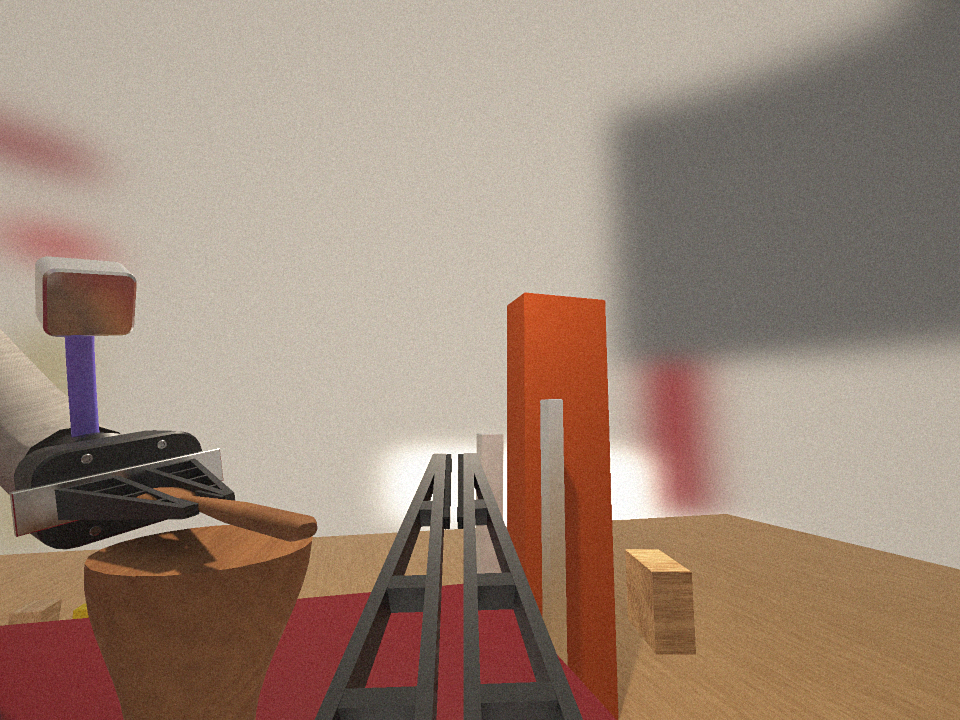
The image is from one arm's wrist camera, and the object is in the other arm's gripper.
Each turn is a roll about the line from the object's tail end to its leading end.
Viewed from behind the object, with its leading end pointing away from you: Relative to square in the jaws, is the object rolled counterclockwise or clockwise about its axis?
Counterclockwise
